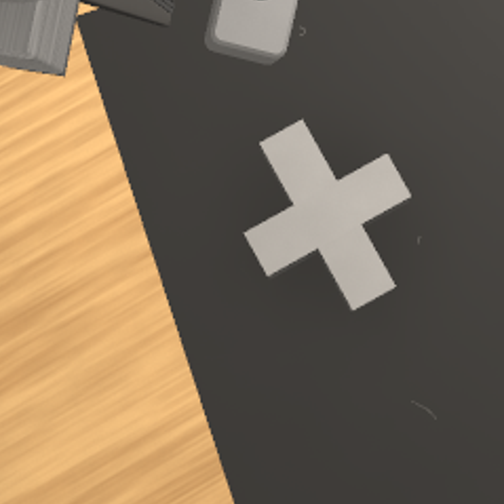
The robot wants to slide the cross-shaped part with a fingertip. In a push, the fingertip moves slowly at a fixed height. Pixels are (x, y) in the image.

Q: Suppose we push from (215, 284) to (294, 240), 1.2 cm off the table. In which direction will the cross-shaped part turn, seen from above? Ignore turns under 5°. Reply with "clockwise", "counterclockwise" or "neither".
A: neither
